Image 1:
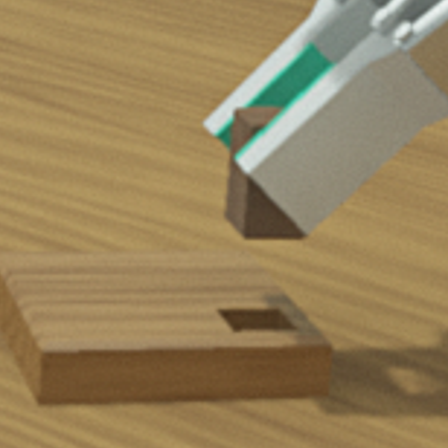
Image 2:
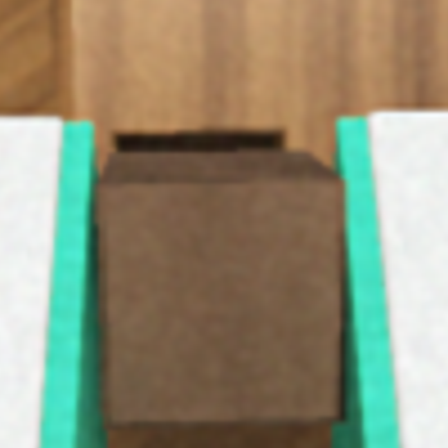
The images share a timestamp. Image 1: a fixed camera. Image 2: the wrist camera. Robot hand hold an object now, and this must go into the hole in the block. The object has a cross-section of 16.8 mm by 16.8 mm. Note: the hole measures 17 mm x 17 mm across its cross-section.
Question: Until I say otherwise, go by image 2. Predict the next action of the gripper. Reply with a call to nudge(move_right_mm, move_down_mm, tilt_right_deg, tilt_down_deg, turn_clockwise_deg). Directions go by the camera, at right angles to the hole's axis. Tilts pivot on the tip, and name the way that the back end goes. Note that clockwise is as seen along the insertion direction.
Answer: nudge(0.0, 0.0, 0, 0, 0)

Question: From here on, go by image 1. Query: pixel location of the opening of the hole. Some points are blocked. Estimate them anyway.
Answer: x=257, y=318

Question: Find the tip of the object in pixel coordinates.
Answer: x=265, y=229

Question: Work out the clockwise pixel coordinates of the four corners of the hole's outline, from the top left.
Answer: x=215, y=307, x=279, y=306, x=300, y=329, x=234, y=331

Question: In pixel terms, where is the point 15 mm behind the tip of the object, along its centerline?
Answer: x=270, y=171

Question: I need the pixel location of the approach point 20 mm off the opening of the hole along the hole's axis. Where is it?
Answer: x=264, y=241

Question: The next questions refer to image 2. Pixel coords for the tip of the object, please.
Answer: x=208, y=248

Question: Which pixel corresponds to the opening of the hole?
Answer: x=200, y=217

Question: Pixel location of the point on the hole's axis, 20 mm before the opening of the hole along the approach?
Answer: x=207, y=243

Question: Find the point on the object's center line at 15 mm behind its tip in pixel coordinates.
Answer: x=215, y=275

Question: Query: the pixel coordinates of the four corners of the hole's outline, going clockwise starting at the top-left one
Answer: x=114, y=134, x=283, y=131, x=285, y=298, x=118, y=301

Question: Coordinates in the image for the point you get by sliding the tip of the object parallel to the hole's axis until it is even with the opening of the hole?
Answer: x=201, y=217

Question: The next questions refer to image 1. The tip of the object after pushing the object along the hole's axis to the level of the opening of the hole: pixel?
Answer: x=257, y=318

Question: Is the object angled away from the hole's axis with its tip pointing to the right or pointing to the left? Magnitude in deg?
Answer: 0°
